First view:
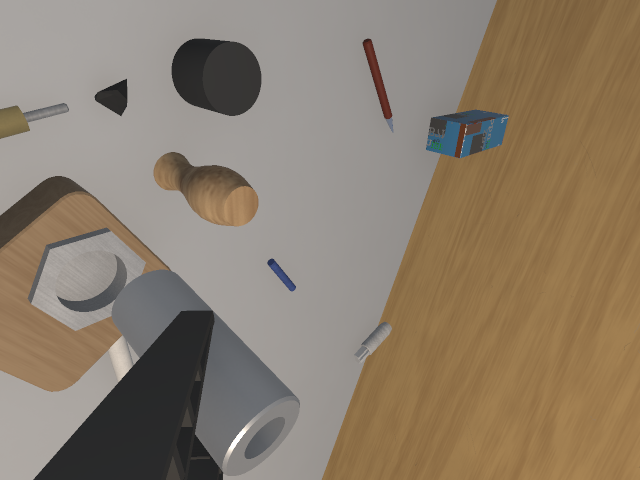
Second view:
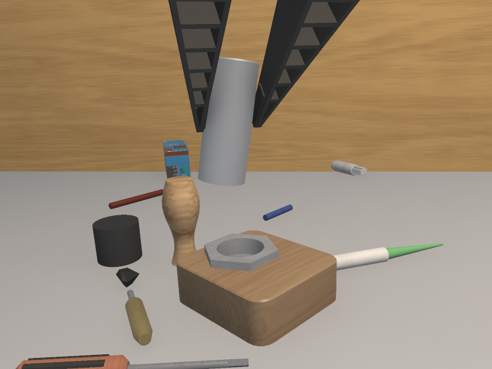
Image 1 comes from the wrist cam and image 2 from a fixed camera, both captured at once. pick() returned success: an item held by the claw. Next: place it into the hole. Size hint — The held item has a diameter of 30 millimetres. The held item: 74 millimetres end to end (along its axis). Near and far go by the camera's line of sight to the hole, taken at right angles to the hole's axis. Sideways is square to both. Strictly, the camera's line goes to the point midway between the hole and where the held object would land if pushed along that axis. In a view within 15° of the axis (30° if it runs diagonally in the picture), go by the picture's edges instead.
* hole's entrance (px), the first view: (93, 281)
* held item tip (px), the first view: (149, 301)
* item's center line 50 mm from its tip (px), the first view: (220, 384)
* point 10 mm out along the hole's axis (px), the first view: (101, 290)
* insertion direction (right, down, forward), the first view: [-0.70, -0.35, 0.62]
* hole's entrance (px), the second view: (240, 247)
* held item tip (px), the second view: (221, 179)
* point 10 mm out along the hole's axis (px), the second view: (239, 232)
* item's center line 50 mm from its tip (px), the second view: (230, 100)
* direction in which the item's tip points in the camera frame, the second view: [-0.12, 0.97, 0.22]
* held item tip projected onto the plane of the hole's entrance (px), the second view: (225, 244)
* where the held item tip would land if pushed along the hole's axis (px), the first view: (106, 260)

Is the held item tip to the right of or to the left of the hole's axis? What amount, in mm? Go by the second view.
left, 10 mm

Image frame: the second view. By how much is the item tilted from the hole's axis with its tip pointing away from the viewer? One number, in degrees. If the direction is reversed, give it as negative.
-2

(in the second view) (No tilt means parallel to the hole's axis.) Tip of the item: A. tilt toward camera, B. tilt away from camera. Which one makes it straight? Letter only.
B

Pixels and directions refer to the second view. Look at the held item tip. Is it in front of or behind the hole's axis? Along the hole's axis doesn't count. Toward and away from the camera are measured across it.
behind

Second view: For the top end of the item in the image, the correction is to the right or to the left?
left
